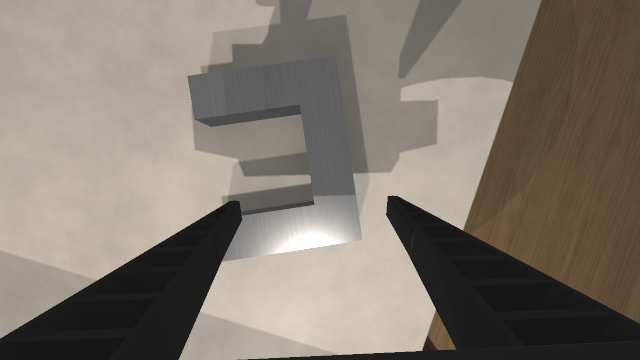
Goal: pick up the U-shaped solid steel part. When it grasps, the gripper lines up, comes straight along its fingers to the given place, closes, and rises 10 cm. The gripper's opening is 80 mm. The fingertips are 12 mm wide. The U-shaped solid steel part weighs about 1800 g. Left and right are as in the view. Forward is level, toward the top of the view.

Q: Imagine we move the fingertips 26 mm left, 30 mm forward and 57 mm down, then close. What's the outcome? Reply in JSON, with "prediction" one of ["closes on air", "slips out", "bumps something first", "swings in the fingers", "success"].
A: {"prediction": "bumps something first"}

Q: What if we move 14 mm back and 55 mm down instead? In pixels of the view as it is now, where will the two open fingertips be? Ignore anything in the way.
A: (261, 218) and (365, 215)

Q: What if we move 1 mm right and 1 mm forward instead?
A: (243, 208) and (389, 203)

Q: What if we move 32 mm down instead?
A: (254, 203) and (372, 199)

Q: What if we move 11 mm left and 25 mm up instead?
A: (200, 218) and (378, 212)
